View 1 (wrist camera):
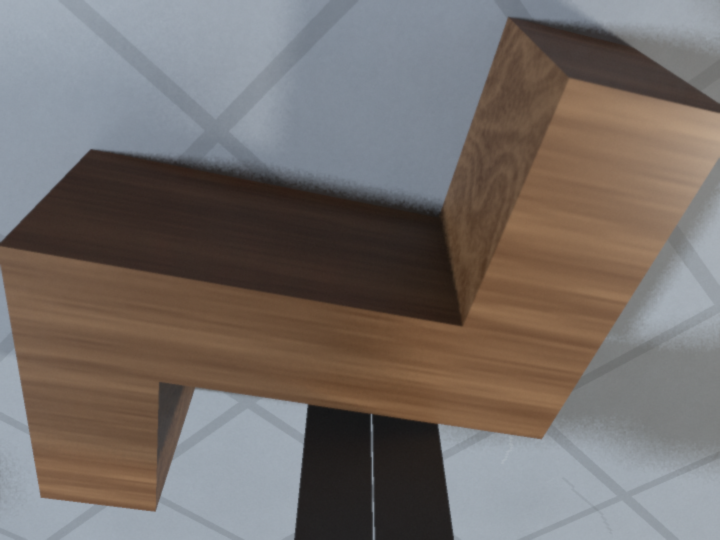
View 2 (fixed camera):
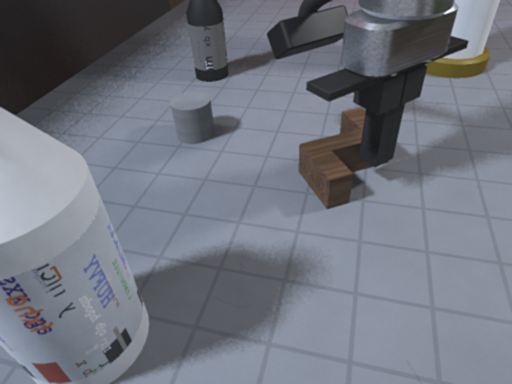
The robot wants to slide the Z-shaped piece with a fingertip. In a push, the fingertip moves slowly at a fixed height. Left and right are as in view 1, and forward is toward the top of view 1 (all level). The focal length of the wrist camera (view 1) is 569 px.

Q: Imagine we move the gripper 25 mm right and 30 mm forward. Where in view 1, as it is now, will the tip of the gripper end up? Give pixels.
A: (545, 284)

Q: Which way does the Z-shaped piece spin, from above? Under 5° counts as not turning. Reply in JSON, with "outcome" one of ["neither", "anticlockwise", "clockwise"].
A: {"outcome": "anticlockwise"}

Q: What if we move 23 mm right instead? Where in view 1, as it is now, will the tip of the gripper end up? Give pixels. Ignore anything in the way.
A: (500, 419)

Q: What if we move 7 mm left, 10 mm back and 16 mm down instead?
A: (338, 390)

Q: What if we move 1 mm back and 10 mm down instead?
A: (370, 380)
